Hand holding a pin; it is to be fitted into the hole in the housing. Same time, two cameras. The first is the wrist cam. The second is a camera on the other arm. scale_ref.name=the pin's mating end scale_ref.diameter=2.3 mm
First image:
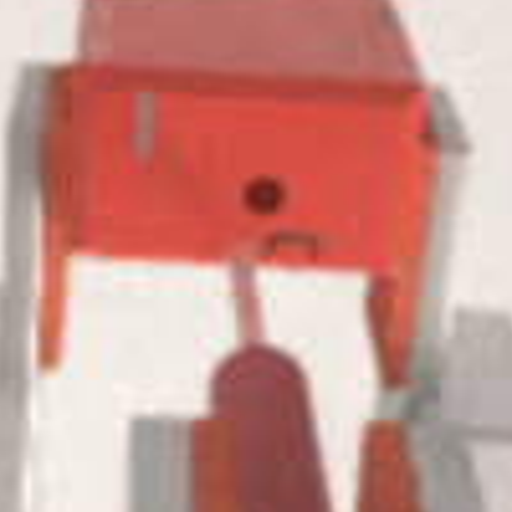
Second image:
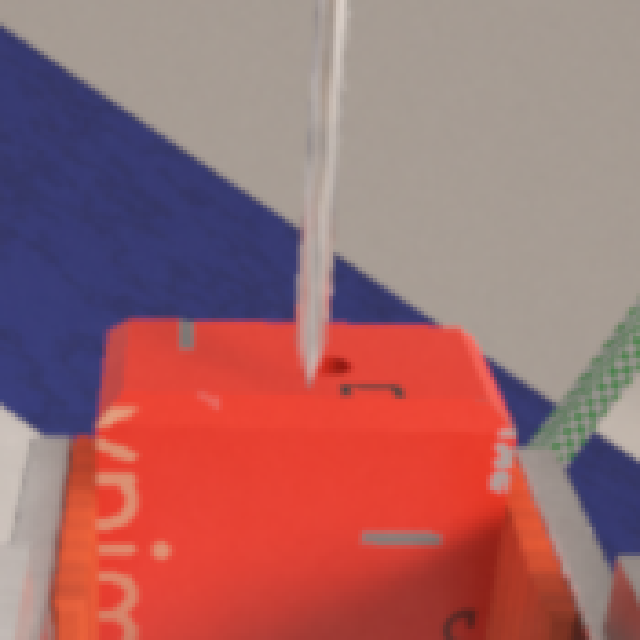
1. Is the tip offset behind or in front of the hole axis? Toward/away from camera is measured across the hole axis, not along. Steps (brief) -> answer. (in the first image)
The first image: tip at (238, 245), hole at (264, 196)
The second image: tip at (307, 387), hole at (327, 365)
Let g be the gap along the axis, d the offset away from the first image's camera, and s the offset to the right in the first image
s ≈ -2.7 mm
In the first image it looks 3.9 mm out along the axis: 0.34 g + 0.94 d + 0.02 s = 3.9
In the second image it looks -1.7 mm out along the axis: 0.92 g - 0.37 d + 0.12 s = -1.7
Solving: g = 0.2 mm, d = 4.1 mm
Answer: behind
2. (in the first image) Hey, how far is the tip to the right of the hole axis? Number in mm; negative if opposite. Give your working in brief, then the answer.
Tip at (238, 245), hole at (264, 196)
Gap along the axis ≈ 0.2 mm
Pushed straight in, it lands at (238, 244)
Its miss has a component of 31.1 px to the left
Scale that way ≈ 11.38 px/mm
Offset = 31.1 / 11.38 = 2.7 mm
Answer: -2.7
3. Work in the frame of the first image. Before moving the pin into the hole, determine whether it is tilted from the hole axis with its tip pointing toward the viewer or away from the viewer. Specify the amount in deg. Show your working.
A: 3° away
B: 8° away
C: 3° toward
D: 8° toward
If it were straight, the pin would be seen about 21° from end-on
It's seen about 18° from end-on
Its back end leans 21 - 18 = 3° toward the viewer, so its tip points away from the viewer
Answer: A
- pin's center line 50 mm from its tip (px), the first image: (269, 480)
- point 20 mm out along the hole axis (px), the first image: (276, 282)
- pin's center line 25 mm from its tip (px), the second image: (331, 34)
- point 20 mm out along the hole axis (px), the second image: (348, 101)
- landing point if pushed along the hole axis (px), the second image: (307, 389)
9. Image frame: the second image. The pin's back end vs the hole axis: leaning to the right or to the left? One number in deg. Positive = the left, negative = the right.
0
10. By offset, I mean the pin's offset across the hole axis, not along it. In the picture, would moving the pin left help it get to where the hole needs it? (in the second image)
No
